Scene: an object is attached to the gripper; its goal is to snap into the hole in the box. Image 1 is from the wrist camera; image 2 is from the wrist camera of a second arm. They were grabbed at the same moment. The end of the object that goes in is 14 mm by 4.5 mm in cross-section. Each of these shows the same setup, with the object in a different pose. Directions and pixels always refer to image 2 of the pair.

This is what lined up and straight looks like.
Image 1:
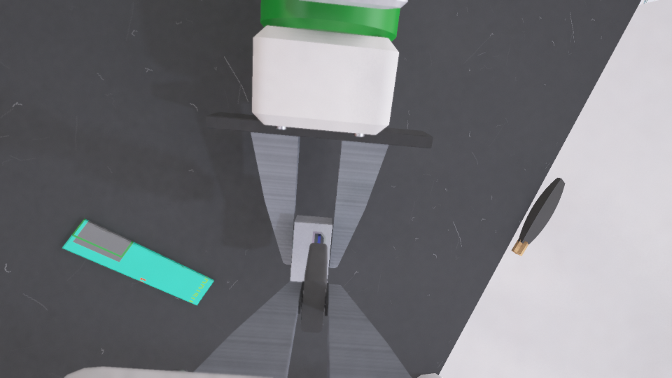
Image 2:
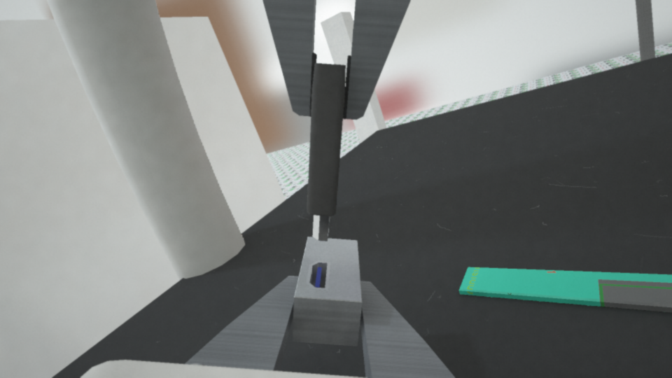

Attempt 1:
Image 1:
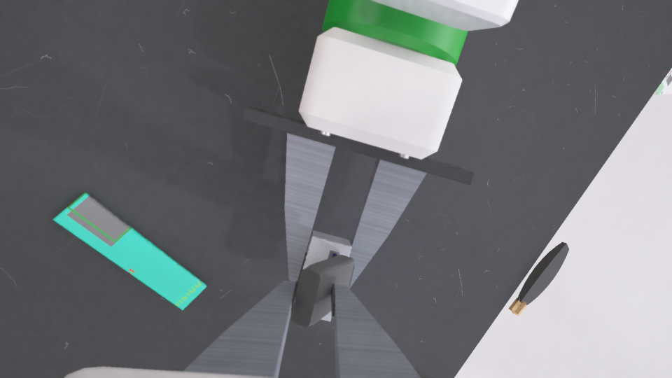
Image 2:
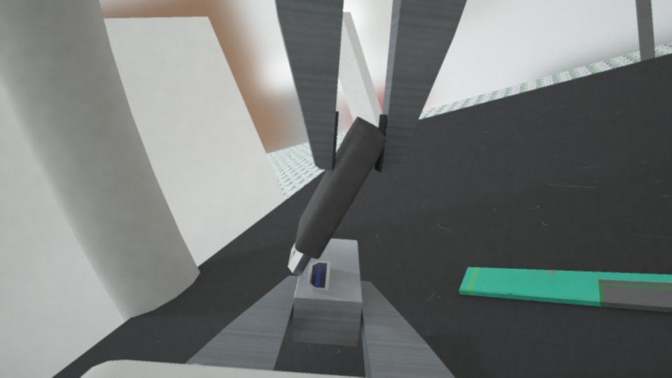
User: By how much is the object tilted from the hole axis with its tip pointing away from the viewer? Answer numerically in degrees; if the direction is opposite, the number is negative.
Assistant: 3.6
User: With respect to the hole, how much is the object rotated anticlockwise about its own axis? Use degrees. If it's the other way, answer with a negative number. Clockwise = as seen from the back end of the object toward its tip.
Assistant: 2.9
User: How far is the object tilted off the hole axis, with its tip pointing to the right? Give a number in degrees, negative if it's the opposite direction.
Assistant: -23.6

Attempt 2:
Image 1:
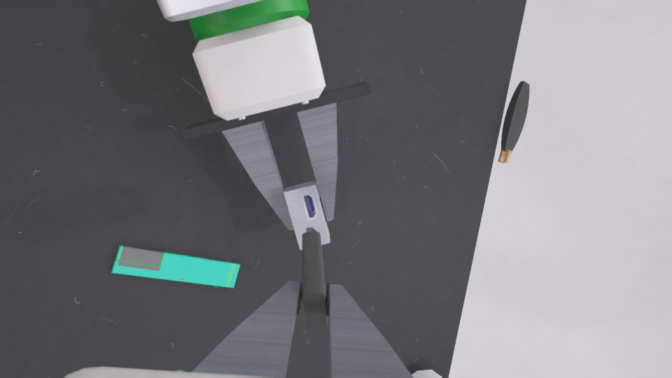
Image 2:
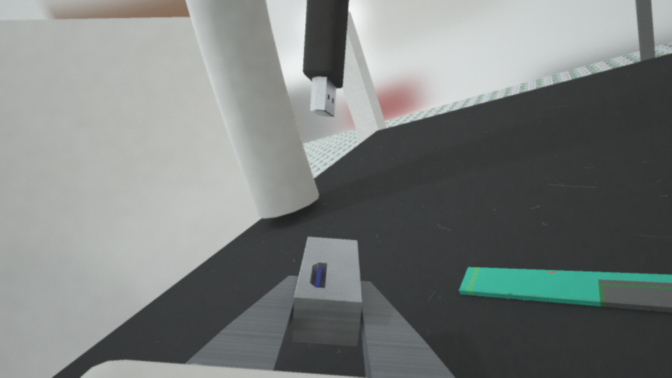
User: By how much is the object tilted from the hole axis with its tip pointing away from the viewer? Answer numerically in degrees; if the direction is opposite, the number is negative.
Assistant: -12.5
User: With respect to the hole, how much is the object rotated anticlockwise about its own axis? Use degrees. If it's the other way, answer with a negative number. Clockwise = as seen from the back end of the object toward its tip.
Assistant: -9.8
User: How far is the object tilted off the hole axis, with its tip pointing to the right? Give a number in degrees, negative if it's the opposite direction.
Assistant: -0.6

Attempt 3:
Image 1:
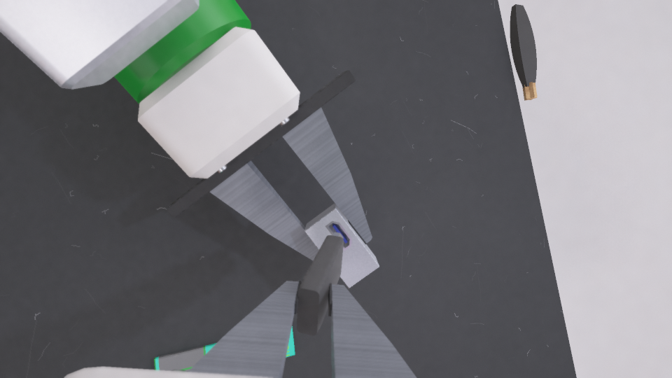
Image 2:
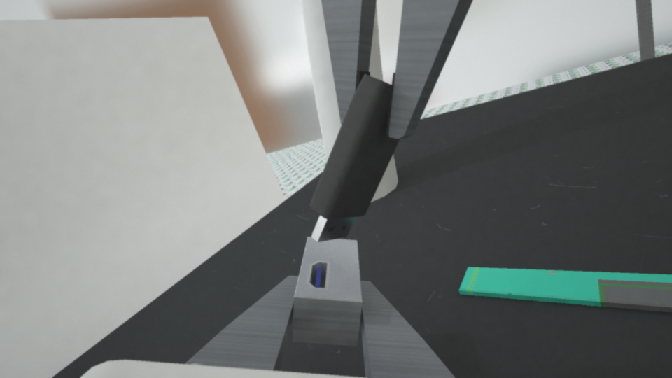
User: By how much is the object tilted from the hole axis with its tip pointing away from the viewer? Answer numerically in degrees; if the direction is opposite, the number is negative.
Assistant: 0.4
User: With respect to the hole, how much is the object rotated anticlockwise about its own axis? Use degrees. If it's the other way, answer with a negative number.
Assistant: -41.8
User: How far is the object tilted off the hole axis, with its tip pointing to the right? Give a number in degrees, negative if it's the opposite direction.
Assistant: -17.6

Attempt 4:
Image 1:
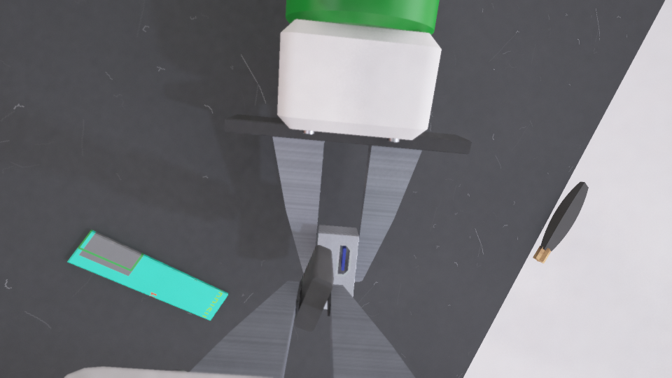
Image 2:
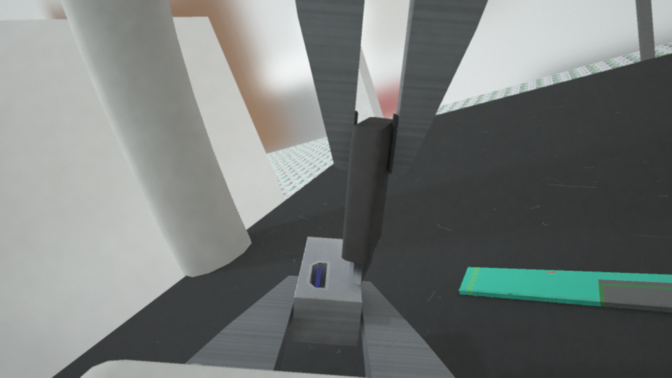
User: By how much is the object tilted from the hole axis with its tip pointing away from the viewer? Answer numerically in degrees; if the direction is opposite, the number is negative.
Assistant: 2.9
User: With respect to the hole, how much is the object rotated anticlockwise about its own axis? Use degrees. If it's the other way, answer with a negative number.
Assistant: -18.3
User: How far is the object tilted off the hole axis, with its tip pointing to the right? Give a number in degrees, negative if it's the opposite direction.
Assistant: 0.2
